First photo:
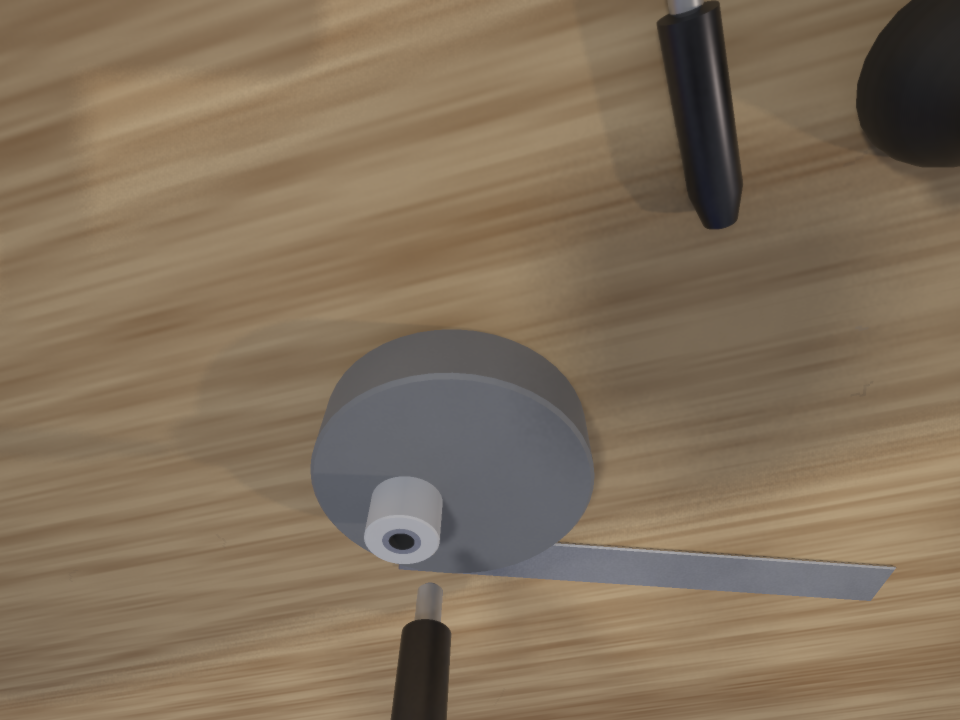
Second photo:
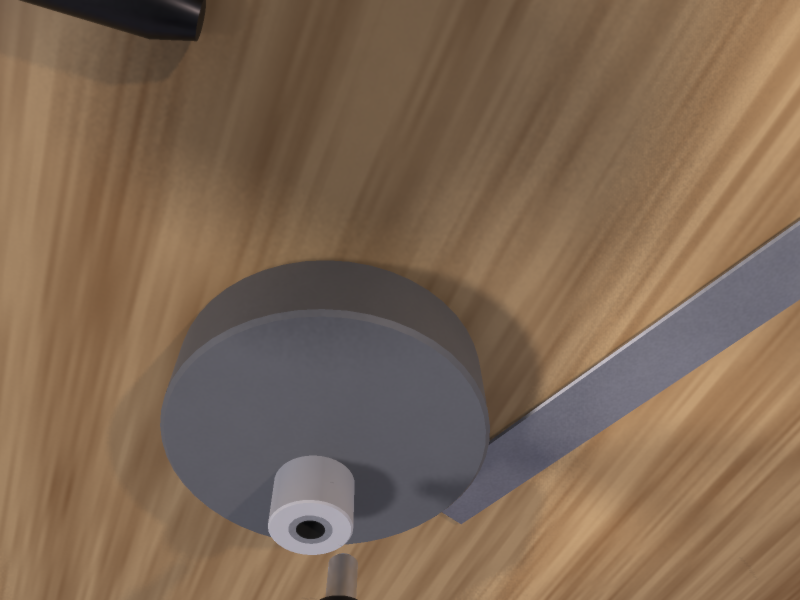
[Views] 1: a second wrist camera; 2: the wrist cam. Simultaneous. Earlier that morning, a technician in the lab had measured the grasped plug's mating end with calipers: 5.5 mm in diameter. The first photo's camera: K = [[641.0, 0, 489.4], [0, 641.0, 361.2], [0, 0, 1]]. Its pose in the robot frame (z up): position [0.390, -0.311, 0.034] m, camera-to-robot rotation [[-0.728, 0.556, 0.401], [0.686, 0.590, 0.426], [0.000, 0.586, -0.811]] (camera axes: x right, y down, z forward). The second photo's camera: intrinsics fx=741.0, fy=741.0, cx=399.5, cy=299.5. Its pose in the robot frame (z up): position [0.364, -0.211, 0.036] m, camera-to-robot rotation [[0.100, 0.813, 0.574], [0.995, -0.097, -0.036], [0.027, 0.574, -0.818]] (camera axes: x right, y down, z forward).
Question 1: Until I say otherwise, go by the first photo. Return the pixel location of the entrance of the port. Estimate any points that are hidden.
(401, 541)
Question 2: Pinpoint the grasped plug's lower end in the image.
(430, 588)
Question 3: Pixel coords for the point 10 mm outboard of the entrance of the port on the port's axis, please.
(396, 579)
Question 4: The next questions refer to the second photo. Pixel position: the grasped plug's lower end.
(343, 559)
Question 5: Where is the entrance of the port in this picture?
(310, 529)
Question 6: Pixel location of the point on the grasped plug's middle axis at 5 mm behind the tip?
(341, 582)
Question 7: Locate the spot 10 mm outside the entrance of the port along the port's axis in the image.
(306, 573)
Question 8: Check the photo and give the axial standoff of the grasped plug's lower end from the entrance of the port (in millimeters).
9.7
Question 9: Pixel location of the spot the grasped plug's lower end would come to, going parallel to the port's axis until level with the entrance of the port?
(345, 517)
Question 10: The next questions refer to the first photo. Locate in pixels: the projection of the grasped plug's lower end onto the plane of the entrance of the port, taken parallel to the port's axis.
(433, 551)
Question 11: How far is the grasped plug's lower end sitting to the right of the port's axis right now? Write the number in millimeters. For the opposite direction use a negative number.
7.5
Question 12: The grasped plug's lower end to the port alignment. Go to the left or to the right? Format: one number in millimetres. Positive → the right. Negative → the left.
-7.5
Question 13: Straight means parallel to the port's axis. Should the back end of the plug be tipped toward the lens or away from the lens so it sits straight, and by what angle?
Away from the lens, 1.9°
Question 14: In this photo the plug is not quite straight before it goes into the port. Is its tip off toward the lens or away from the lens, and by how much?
Away from the lens, 1.9°
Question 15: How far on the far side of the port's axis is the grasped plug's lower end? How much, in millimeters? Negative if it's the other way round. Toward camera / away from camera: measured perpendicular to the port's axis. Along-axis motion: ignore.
2.6
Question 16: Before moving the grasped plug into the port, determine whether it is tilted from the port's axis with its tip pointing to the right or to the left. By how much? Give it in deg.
0.3° right
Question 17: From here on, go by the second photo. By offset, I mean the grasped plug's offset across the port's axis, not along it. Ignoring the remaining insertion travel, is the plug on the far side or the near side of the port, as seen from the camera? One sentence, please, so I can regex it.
It is on the near side.
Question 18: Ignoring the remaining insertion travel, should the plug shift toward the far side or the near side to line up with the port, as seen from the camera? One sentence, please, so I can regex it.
It should shift toward the far side.
